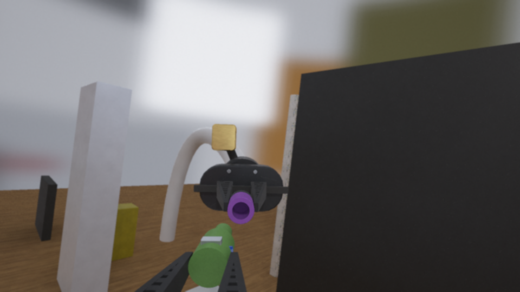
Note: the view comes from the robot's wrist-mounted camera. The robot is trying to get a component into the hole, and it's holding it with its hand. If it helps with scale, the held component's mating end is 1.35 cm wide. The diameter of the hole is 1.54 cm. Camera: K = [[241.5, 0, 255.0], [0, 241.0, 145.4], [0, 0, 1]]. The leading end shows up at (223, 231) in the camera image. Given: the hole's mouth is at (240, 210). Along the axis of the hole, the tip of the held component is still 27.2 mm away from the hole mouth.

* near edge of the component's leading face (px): (224, 223)
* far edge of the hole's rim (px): (239, 219)
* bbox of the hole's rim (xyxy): [232, 202, 249, 219]
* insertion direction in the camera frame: [-0.05, -0.01, 1.00]
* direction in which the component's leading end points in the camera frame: [0.02, -0.02, 1.00]
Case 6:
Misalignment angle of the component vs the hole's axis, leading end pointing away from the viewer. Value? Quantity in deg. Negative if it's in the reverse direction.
-1.0
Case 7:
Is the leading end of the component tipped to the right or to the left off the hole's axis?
right
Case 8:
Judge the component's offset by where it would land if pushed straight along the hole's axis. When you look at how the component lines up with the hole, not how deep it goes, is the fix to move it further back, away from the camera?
No
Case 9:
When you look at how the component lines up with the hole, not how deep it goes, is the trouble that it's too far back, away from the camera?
Yes
